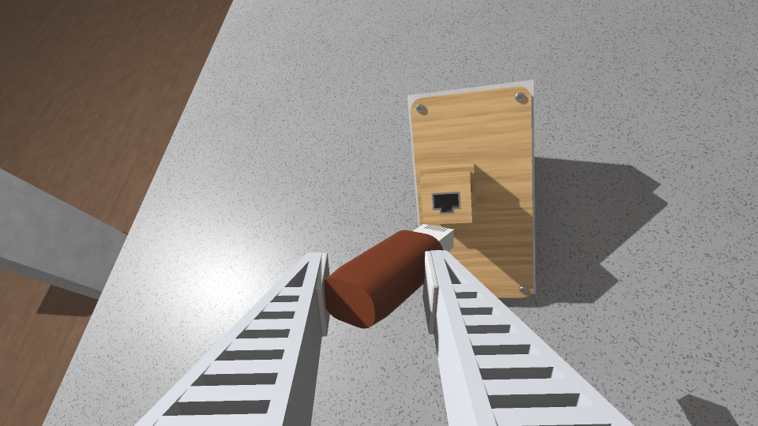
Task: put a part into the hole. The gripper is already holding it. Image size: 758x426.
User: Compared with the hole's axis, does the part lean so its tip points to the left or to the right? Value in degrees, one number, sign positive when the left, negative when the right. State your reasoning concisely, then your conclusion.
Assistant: Tip at [438, 235]
50 mm back along its center line: [350, 300]
If it were straight, that would be at [420, 302]
The difference has a component of 73.9 px to the left
At about 4.13 px/mm, that's 73.9 / 4.13 = 17.9 mm
Its rear end leans asin(17.9 / 50) = 21° that way, so its tip points to the right
Answer: -21
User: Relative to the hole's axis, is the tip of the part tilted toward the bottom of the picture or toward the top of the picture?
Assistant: up
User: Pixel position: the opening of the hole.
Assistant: [446, 201]
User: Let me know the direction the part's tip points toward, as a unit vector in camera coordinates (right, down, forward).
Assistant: [0.56, -0.28, 0.78]
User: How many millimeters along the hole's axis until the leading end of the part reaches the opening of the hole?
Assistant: Unclear from nearly end-on: probably 43 to 63 mm. A look from the side would help.
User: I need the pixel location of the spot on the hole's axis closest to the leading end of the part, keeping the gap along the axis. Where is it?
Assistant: [436, 236]
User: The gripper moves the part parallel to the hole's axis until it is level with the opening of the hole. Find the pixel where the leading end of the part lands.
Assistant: [448, 200]
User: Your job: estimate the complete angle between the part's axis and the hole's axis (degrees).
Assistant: 21
